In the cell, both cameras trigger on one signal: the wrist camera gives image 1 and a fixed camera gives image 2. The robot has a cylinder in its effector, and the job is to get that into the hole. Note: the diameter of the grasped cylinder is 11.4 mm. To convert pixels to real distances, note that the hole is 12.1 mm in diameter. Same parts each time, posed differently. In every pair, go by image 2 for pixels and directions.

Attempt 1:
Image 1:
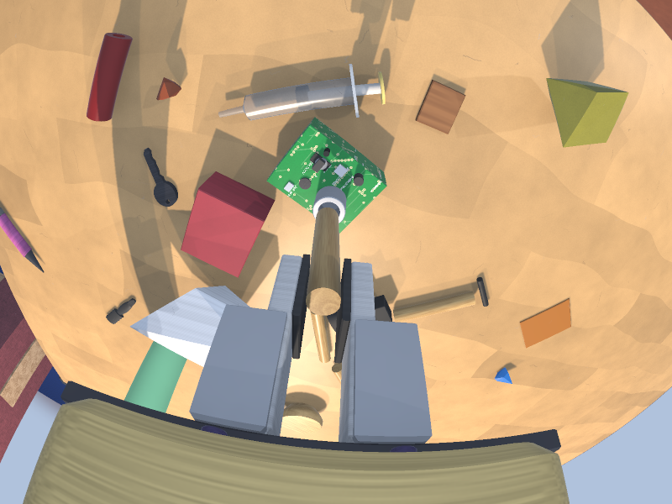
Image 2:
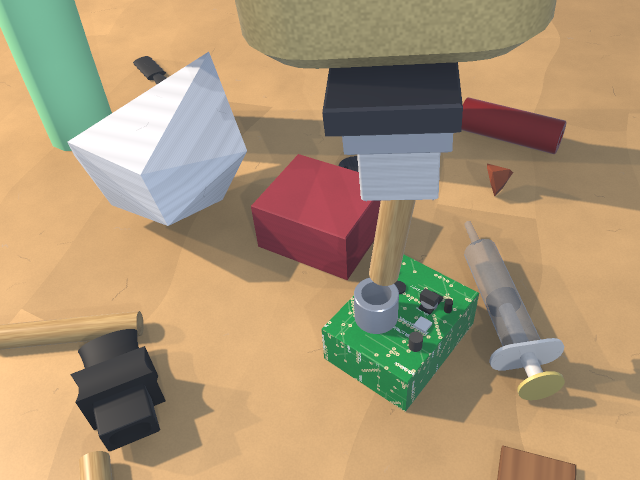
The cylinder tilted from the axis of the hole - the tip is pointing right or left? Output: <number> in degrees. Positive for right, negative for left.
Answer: -6

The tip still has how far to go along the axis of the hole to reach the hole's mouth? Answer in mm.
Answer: 12 mm

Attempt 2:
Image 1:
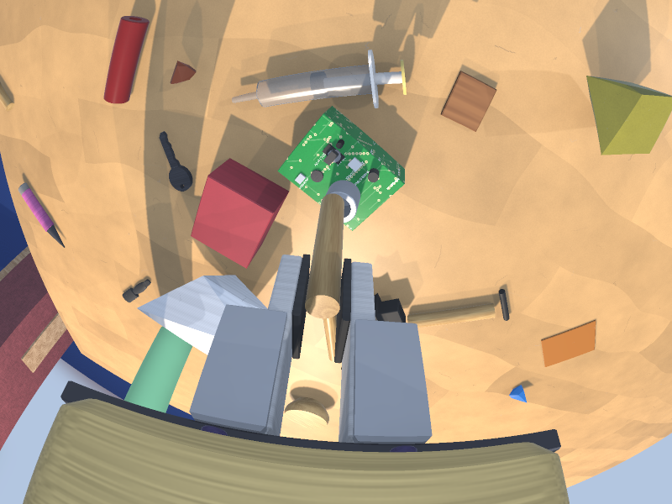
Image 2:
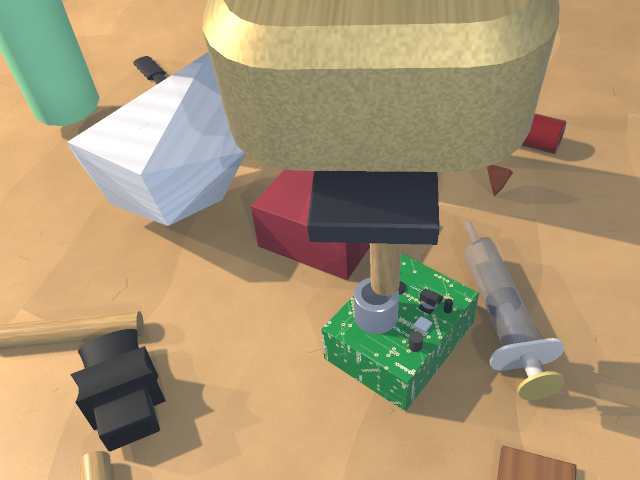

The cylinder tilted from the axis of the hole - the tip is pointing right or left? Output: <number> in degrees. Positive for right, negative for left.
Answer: 1

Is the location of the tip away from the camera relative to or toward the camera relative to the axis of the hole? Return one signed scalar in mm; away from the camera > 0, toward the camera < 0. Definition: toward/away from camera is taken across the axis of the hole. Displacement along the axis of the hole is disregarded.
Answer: 3

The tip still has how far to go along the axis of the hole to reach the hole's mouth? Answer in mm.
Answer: 3 mm

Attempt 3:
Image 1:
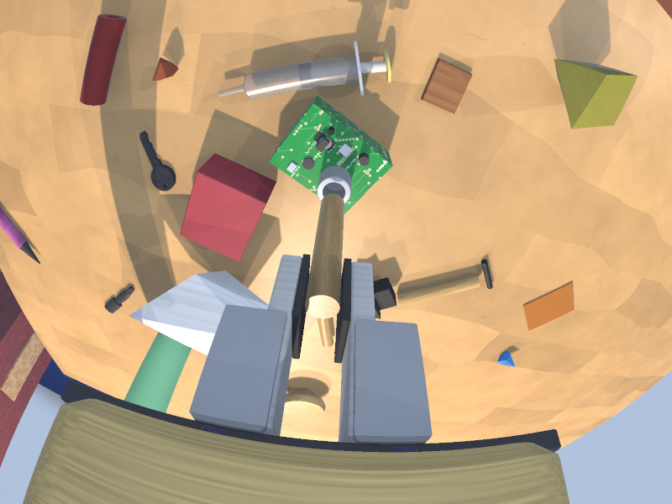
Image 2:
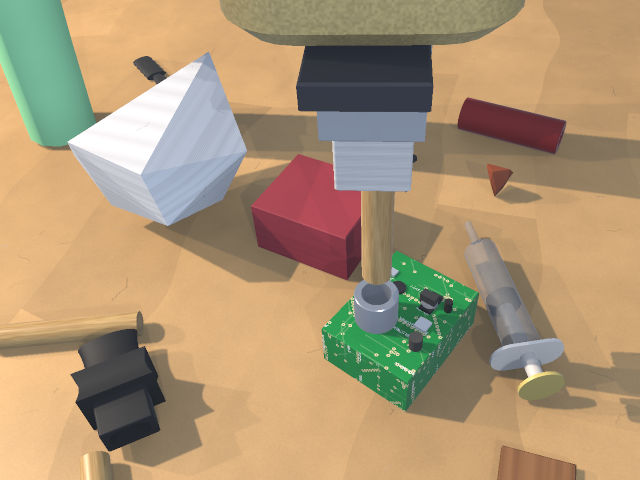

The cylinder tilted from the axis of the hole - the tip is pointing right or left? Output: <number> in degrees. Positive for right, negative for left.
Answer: 0

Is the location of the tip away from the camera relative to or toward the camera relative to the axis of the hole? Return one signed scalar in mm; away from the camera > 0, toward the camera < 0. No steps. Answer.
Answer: 0

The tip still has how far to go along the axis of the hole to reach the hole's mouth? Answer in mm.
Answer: 12 mm

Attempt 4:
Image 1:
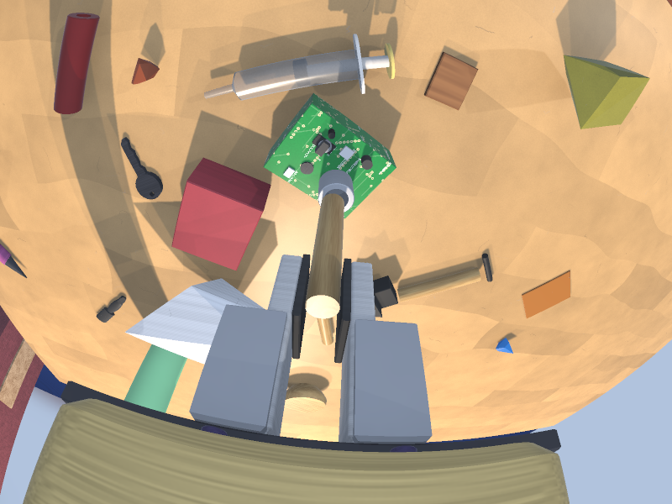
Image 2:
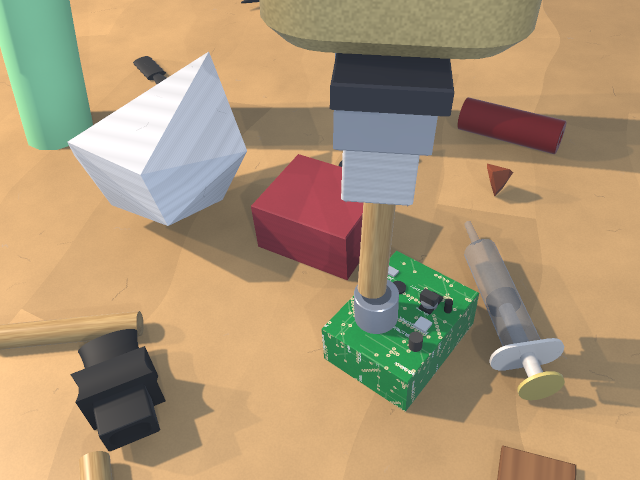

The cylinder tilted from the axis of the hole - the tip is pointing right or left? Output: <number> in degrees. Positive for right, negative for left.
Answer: -3

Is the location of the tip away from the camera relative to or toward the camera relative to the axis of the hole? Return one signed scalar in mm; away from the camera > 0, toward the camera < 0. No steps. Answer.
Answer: 2

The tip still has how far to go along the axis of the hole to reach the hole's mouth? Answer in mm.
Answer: 1 mm
